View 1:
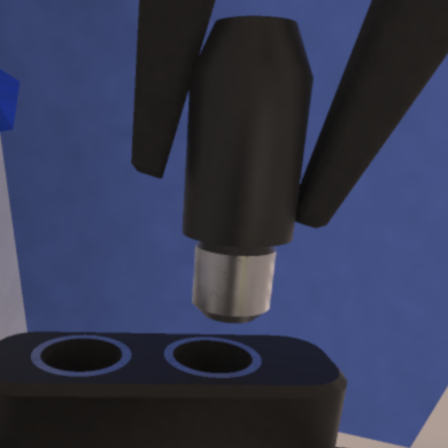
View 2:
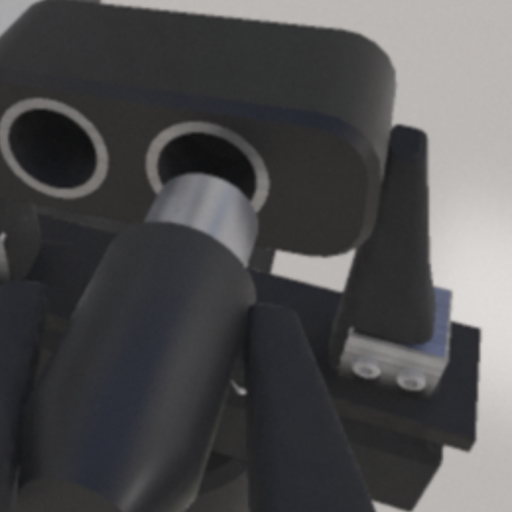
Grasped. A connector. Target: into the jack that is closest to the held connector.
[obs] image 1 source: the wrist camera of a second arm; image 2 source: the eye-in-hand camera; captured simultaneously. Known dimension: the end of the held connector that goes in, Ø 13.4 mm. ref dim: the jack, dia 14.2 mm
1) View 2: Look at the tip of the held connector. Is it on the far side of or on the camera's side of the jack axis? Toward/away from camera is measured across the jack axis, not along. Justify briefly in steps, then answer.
View 2: tip at (210, 207), jack at (206, 175)
View 1: tip at (229, 313), jack at (212, 355)
Let g be the gap along the axis, d the offset away from view 2's camera, and s the offset to the right in view 2
s ≈ 2.1 mm
In view 2 it looks 3.5 mm out along the axis: 0.63 g + 0.77 d - 0.01 s = 3.5
In view 1 it looks 7.6 mm out along the axis: 0.91 g - 0.4 d - 0.05 s = 7.6
Solving: g = 7.7 mm, d = -1.7 mm
So: Camera's side

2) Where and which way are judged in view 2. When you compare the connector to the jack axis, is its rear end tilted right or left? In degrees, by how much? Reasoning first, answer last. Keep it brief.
Tip at (210, 207)
30 mm back along its center line: (133, 391)
If it were straight, that would be at (134, 388)
The difference has a component of 0.2 px left
At about 10.01 px/mm, that's 0.2 / 10.01 = 0.0 mm
Its rear end leans asin(0.0 / 30) = 0° that way
So: 0 degrees

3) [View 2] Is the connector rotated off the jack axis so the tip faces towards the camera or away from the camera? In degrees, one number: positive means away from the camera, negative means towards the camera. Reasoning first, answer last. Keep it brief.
If it were straight, the connector would be seen about 41° from end-on
It's seen about 42° from end-on
Its rear end leans 42 - 41 = 1° away from the camera, so its tip points towards the camera
So: -1

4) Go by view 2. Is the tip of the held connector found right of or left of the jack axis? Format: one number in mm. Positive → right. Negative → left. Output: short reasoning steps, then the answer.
Tip at (210, 207), jack at (206, 175)
Gap along the axis ≈ 7.7 mm
Pushed straight in, it lands at (224, 172)
Its miss has a component of 15.8 px right
Scale that way ≈ 7.42 px/mm
Offset = 15.8 / 7.42 = 2.1 mm
So: 2.1
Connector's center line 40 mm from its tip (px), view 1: (252, 59)
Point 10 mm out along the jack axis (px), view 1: (216, 302)
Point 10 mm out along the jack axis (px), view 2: (186, 220)
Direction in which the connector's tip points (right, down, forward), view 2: [0.34, -0.51, 0.79]
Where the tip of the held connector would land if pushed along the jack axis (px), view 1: (225, 353)

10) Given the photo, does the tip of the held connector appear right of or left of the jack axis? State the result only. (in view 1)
Right

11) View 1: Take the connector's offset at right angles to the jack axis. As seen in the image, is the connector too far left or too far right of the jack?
Too far right

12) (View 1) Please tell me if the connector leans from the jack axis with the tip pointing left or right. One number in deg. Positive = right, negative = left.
0
